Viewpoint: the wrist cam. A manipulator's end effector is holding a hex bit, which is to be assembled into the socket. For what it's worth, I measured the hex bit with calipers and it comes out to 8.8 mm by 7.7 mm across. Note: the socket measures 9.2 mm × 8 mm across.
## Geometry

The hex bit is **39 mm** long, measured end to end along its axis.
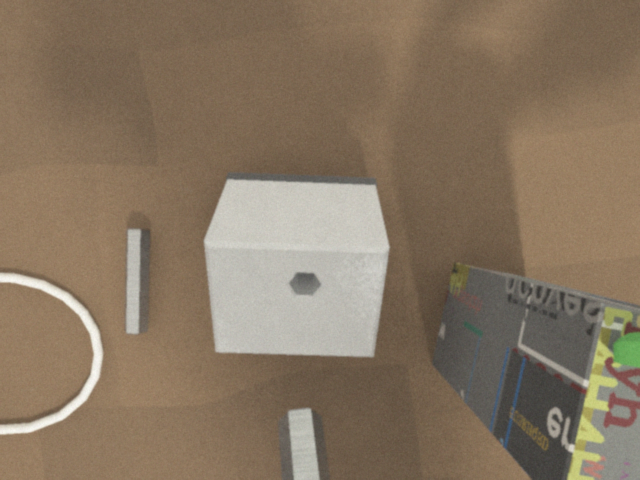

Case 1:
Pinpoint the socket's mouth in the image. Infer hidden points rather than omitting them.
(305, 285)

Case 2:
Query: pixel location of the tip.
(299, 416)

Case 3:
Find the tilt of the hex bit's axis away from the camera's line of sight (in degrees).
65.4

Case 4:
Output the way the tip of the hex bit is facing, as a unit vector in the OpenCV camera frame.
[-0.13, -0.70, 0.70]

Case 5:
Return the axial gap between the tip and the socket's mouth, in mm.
44.2

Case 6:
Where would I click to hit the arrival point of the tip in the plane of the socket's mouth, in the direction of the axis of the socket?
(305, 282)

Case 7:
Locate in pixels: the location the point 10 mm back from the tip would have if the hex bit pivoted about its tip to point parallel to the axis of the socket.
(297, 462)

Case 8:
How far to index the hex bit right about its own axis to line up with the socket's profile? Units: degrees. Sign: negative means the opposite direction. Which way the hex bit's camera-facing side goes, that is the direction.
2.4

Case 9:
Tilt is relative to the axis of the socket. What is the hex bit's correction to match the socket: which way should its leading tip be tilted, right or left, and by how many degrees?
Right, 8.0 degrees

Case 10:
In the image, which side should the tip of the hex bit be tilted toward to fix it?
Right

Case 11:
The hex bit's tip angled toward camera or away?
toward

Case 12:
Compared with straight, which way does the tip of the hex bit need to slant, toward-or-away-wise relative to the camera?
Away from the camera

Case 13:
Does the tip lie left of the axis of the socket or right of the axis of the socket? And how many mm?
0.0 mm
